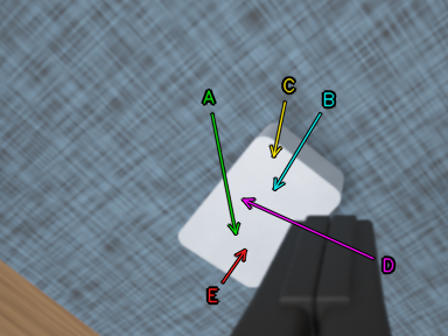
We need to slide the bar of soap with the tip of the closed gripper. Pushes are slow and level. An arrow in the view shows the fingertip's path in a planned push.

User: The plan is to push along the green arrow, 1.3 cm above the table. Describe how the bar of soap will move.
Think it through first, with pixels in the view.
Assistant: The push goes from [212, 113] to [235, 233].
In the view, it goes mostly down.
The center of mass is at [263, 207].
The push's line passes left of the center of mass.
Pushing down, left of the center of mass, turns it counterclockwise.
Answer: It slides, and turns counterclockwise by about 25° (seen from above).
